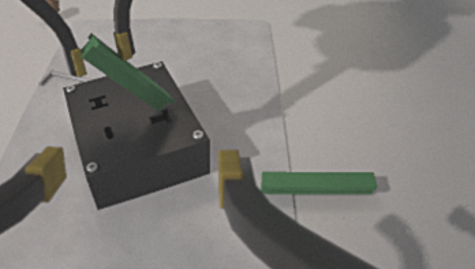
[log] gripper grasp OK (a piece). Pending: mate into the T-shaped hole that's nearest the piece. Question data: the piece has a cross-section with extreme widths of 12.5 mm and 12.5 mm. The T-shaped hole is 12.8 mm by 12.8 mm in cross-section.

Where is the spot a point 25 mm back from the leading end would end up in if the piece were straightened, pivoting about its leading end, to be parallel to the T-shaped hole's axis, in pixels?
(160, 72)
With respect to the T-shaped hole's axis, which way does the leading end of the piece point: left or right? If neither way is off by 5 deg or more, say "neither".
Right
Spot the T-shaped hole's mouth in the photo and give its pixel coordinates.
(160, 117)
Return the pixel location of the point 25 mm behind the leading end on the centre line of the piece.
(141, 86)
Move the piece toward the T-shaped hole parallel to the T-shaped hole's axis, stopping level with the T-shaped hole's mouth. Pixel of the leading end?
(164, 109)
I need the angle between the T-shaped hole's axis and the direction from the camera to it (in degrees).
47
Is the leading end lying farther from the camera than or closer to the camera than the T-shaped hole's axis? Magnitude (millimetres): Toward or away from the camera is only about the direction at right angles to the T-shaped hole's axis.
7.1 mm farther
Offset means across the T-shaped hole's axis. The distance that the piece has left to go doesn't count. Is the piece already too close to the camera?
No
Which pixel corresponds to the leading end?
(163, 102)
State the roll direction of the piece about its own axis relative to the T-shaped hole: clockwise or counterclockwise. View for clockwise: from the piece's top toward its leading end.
Counterclockwise
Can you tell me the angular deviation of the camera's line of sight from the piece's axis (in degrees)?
41
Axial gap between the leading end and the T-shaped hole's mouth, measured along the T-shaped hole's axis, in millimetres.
6.4 mm
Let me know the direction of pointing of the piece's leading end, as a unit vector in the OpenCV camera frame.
[0.46, 0.41, 0.79]
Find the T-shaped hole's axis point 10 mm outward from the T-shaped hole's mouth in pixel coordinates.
(159, 106)
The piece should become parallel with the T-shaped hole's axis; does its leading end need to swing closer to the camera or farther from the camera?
Closer
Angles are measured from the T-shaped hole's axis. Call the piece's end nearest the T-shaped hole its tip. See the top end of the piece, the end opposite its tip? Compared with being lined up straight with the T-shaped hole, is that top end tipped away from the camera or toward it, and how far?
Toward the camera, 18 degrees.
